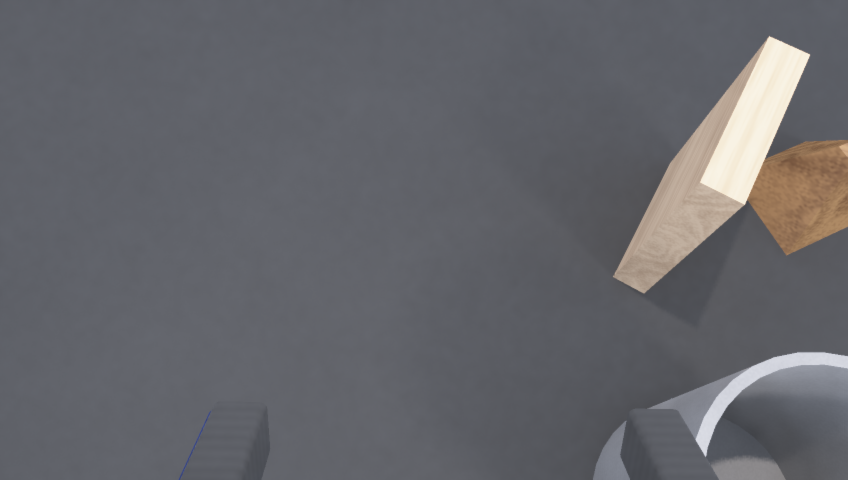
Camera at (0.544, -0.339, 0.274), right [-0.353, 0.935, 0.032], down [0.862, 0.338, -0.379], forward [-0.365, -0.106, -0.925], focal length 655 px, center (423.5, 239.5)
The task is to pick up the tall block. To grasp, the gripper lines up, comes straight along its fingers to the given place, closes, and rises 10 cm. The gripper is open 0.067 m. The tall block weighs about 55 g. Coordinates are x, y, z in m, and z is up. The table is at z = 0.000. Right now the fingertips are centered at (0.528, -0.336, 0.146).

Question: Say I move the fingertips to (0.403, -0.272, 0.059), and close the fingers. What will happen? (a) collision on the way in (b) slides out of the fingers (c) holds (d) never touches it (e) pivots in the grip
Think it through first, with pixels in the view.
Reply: Open fingertips: (621, 191) and (800, 195)
Their height above the table: 0.059 m
Way in: clear.
The fingers overlap it by 0.032 m from their tips.
Width at the pads: 0.025 m
Once gripped, the pads press on it head-on.
Weight: about 55 g
Center of mass: (699, 179)
The pads can hold that.
Answer: c
